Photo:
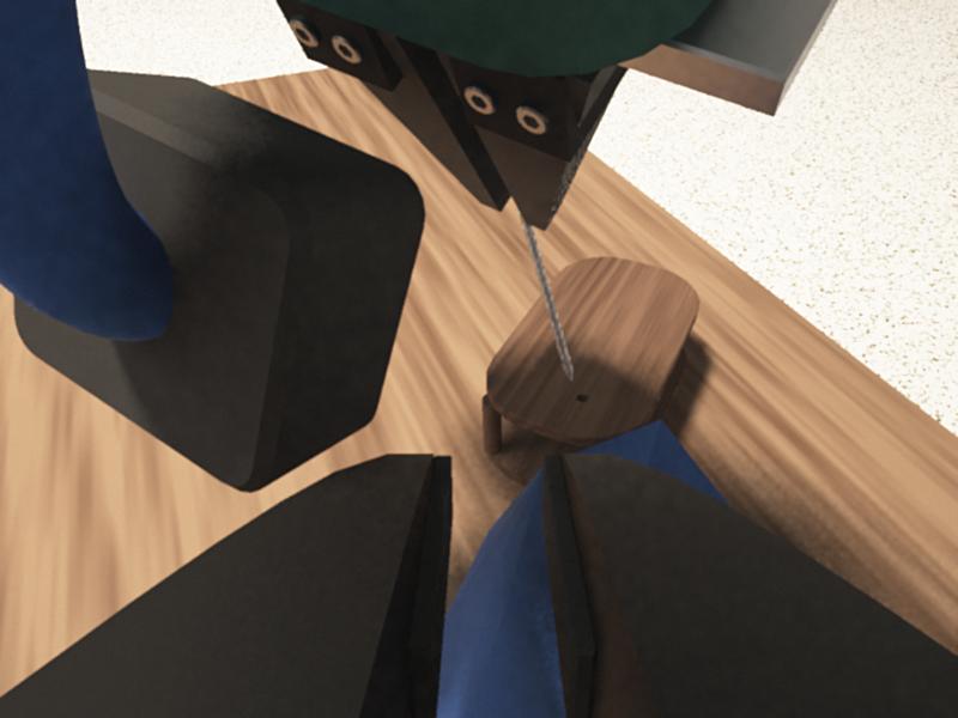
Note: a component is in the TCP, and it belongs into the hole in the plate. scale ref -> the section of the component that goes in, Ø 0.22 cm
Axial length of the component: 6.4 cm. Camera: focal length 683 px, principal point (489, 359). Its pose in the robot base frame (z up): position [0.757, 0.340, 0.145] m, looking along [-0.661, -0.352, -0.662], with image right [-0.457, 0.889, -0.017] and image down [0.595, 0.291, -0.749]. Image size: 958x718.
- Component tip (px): (572, 381)
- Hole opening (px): (582, 398)
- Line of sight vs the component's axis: 66.7°
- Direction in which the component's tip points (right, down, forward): [0.29, 0.90, 0.33]
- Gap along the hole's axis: 7 mm
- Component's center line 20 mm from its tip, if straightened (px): (577, 316)
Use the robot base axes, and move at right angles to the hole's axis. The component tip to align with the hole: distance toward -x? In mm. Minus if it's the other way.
2
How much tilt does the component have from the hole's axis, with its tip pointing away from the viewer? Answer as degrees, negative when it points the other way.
-18.1
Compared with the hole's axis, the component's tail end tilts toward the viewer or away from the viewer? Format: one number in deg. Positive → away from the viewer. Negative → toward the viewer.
18.1
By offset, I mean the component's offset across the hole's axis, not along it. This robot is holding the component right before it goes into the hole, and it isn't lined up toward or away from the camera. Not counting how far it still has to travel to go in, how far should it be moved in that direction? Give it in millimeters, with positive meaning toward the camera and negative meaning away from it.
-2 mm
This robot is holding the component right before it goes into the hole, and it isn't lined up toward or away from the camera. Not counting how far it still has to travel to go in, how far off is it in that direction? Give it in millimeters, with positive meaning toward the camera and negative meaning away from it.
+2 mm
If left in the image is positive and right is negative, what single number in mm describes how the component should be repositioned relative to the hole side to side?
-3 mm
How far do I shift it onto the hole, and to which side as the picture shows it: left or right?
3 mm to the right
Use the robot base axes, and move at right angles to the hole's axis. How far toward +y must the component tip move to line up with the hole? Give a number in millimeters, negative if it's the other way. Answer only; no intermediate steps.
2
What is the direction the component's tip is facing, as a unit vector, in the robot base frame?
[0.18, 0.40, -0.90]
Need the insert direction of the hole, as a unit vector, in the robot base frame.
[0.00, 0.00, -1.00]
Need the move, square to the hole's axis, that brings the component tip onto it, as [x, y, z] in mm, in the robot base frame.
[-2.4, 2.3, 0.0]
